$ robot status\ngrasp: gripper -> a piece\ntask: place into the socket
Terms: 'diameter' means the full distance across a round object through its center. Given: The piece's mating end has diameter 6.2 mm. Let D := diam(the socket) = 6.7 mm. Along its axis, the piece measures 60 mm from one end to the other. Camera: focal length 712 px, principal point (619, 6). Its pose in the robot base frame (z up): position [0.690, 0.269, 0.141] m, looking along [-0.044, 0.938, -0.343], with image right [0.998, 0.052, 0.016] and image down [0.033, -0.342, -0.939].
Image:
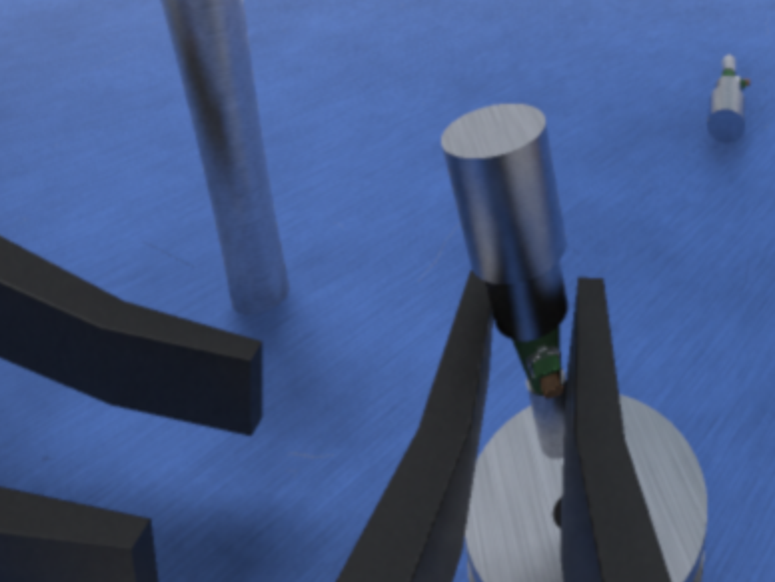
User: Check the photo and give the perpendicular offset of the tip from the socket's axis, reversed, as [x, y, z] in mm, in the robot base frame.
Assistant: [2.1, -0.2, 0.0]
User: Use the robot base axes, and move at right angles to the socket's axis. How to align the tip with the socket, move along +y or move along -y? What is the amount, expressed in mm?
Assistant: 0.2 mm -y
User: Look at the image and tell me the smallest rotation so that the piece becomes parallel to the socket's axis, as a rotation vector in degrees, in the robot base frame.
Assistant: [-1, 8, 0]
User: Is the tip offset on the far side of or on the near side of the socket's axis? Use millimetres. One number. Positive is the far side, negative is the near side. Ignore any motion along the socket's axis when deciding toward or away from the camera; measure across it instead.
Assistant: 0.4
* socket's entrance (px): (571, 512)
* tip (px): (558, 442)
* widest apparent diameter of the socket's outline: 40 px
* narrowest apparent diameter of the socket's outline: 38 px
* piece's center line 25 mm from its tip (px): (534, 325)
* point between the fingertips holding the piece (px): (532, 329)
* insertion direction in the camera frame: [-0.02, 0.94, 0.34]
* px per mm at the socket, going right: 5.8
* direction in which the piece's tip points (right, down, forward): [0.12, 0.93, 0.35]
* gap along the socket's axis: 16.2 mm
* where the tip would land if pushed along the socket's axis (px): (560, 510)
